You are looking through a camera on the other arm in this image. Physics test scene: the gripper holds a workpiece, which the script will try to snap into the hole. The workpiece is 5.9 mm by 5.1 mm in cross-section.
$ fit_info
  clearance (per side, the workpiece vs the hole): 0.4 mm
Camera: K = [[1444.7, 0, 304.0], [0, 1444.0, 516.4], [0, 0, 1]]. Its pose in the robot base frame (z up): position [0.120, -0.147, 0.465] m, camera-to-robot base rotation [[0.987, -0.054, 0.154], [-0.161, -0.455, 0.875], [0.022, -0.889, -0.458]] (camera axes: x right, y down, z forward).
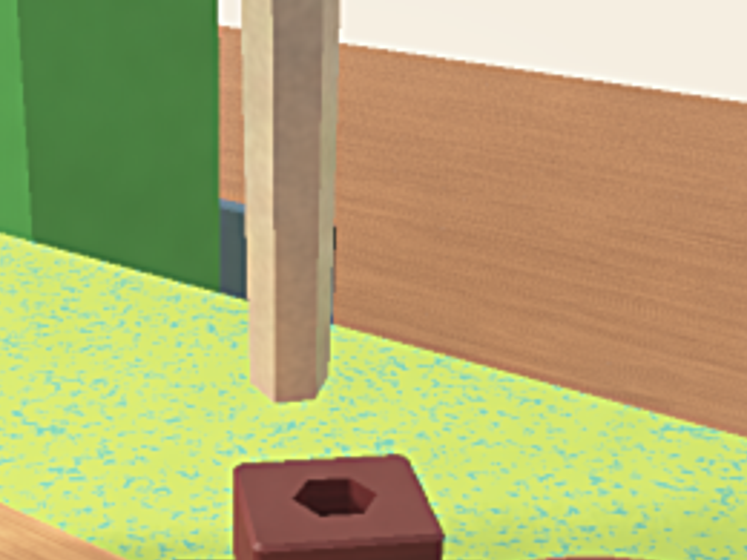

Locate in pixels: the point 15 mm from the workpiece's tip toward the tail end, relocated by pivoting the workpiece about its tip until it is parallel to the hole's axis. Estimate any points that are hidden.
(293, 181)

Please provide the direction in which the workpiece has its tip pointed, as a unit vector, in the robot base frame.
[0.07, 0.33, -0.94]

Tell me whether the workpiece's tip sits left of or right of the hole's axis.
Left

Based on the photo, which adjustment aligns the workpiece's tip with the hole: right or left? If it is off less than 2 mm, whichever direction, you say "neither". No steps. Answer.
Right

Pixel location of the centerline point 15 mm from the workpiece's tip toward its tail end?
(290, 211)

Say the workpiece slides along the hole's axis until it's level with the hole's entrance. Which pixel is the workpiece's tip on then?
(287, 498)

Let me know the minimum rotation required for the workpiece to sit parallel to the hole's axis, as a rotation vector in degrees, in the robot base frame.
[-17, 3, 0]

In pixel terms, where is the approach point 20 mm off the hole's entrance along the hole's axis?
(344, 247)

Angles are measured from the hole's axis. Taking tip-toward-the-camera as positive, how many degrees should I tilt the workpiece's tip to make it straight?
17 degrees

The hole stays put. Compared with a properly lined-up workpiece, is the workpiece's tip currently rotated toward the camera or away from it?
The tip is rotated 17° away from the camera.

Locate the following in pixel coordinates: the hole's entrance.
(334, 496)

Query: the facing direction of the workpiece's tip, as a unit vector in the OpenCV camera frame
[-0.01, 0.68, 0.73]

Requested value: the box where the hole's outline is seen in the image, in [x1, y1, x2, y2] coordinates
[293, 477, 375, 516]

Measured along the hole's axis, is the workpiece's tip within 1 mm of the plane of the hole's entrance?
No

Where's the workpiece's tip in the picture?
(289, 382)

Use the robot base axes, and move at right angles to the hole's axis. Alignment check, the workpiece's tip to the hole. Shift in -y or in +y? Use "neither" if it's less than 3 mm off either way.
neither

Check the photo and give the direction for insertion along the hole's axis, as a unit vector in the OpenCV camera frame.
[-0.02, 0.87, 0.50]

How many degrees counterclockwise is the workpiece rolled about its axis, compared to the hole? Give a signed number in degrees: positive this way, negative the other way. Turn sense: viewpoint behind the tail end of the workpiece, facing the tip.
0
